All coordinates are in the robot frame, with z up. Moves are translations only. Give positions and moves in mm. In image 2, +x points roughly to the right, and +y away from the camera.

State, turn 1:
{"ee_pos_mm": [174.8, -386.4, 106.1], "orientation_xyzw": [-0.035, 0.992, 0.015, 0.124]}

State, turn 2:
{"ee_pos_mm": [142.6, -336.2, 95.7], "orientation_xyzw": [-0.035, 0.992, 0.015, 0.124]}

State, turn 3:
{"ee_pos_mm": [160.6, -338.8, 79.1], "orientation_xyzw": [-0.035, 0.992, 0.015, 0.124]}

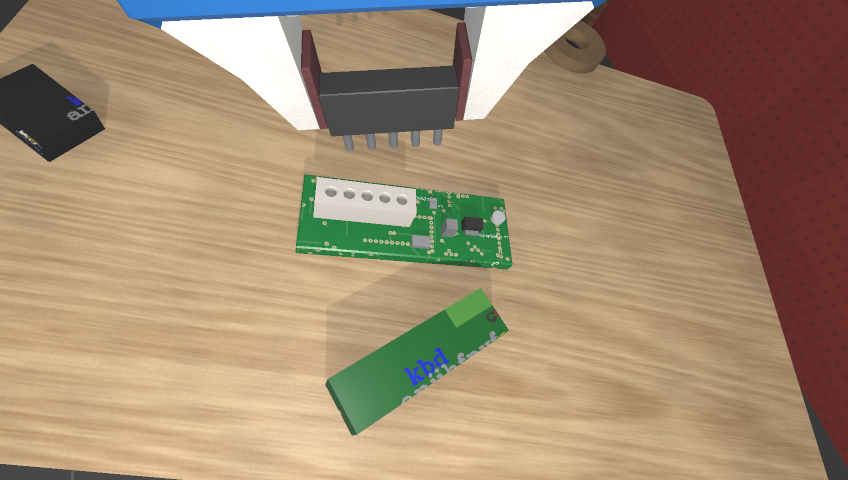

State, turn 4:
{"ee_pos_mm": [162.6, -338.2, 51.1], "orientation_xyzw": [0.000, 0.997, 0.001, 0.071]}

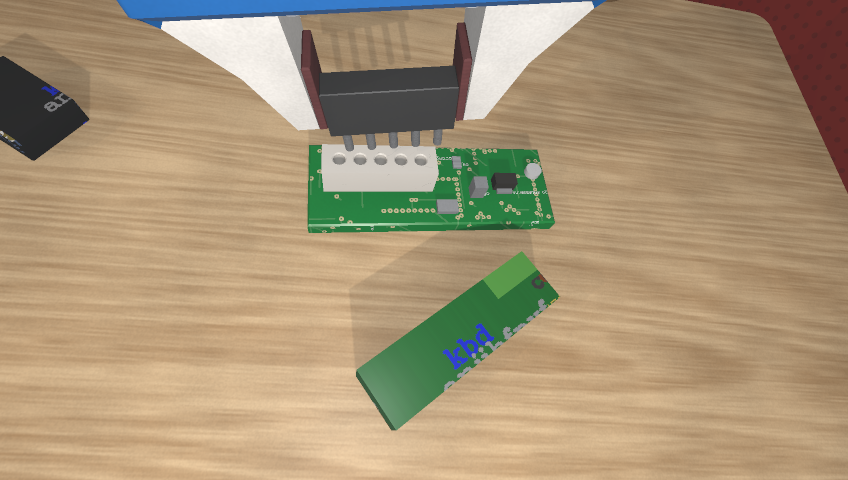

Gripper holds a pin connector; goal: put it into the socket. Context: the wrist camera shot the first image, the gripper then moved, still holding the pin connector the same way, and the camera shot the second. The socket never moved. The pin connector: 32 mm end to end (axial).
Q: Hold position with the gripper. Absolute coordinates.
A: [162.6, -338.2, 51.1]
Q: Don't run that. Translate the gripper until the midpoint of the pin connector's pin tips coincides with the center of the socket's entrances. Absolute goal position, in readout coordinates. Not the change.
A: [158.8, -336.0, 38.9]
